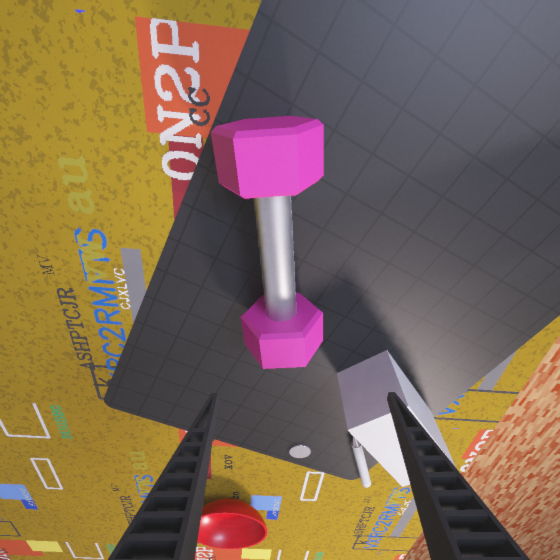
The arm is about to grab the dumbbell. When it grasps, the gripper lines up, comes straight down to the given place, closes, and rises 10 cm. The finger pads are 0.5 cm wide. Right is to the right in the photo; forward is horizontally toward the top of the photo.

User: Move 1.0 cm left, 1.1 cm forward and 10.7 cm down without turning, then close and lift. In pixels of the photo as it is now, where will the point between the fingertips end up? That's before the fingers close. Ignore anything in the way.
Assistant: (279, 256)

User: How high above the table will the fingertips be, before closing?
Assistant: 3.6 cm

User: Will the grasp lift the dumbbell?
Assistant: No

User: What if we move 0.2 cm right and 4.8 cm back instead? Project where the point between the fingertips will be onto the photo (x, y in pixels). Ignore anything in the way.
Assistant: (304, 459)

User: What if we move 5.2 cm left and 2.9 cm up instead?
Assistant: (161, 463)

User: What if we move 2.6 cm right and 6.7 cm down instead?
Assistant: (340, 303)

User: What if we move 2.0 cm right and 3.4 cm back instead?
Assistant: (342, 443)
